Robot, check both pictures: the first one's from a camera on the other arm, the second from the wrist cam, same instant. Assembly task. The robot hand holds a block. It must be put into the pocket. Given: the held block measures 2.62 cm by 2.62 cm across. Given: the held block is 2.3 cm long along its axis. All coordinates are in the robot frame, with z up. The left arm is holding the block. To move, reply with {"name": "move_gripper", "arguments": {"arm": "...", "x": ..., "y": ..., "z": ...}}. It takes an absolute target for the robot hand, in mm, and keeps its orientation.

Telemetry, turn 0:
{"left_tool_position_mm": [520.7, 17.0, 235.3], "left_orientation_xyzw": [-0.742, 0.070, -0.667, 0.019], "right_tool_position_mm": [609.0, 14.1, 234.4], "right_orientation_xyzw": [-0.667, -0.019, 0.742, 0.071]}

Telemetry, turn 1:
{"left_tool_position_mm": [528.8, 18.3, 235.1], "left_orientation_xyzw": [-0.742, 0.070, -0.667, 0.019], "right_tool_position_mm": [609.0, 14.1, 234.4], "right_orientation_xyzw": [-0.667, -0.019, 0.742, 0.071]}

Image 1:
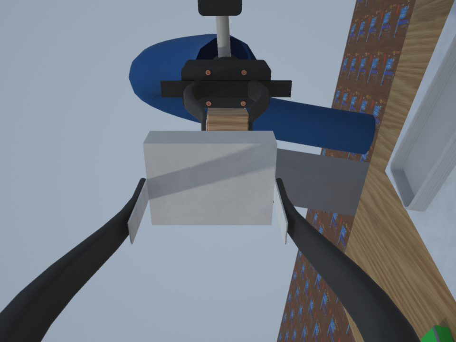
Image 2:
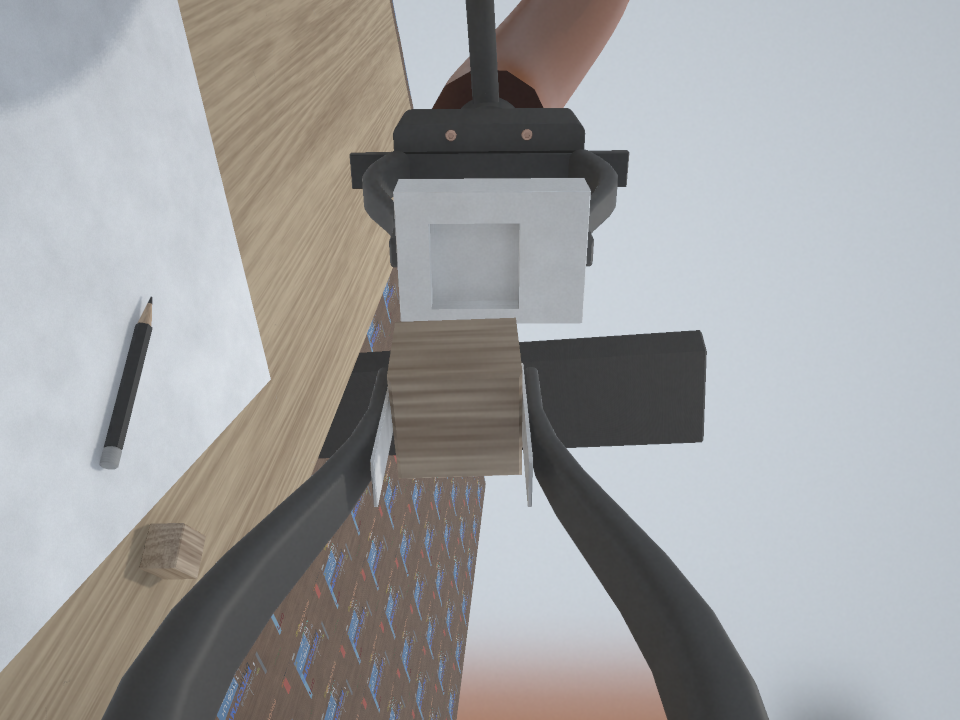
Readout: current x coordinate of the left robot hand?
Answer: 528.8
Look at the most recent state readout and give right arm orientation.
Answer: [-0.667, -0.019, 0.742, 0.071]
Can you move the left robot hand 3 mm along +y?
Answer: {"name": "move_gripper", "arguments": {"arm": "left", "x": 528.8, "y": 21.3, "z": 235.1}}
